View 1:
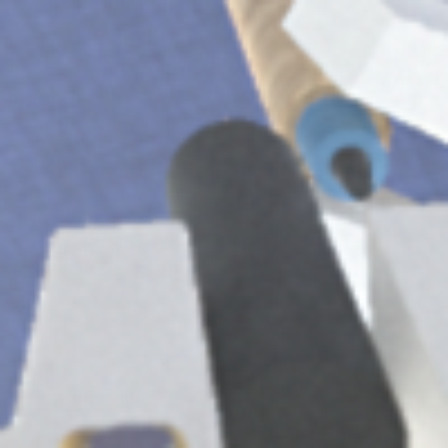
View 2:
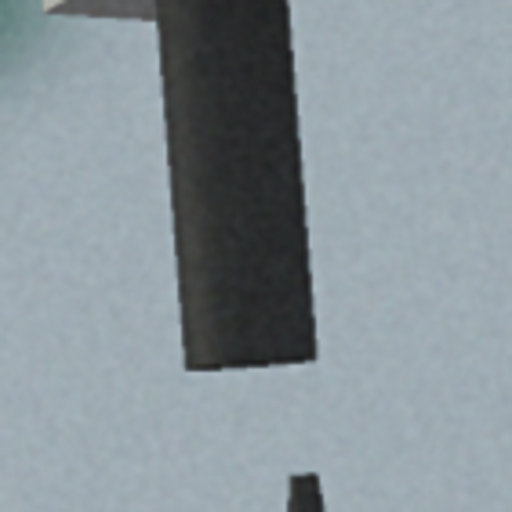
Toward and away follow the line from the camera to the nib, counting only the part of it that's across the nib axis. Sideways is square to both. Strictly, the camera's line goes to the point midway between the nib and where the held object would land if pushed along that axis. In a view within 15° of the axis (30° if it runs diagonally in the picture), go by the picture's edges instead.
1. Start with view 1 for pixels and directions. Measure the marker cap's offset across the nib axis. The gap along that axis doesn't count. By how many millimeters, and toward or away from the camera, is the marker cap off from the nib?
8 mm toward the camera.
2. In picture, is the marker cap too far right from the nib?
No
